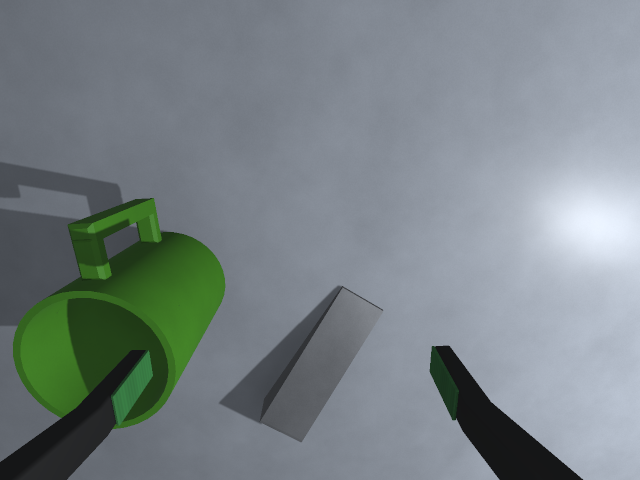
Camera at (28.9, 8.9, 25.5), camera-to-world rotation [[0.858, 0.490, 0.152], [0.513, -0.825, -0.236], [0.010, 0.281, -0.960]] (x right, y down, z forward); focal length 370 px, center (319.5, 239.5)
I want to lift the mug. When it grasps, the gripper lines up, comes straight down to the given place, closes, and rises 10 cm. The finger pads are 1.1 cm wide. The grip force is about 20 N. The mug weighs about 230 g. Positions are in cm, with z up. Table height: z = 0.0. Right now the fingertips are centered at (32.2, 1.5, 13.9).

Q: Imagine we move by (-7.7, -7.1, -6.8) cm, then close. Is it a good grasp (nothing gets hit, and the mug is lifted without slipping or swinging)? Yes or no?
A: Yes

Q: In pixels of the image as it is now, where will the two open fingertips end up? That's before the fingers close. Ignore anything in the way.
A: (23, 323) and (206, 321)
